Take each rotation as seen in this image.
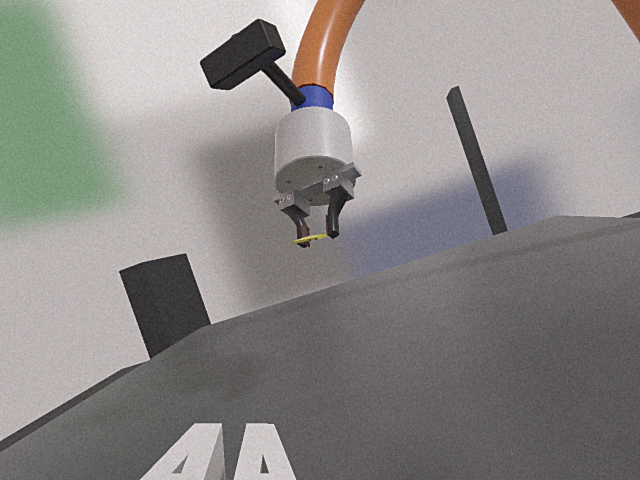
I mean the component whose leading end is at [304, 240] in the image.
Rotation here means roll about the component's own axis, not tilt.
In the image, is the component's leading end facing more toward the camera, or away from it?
Toward
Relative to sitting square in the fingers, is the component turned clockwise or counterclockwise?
Clockwise
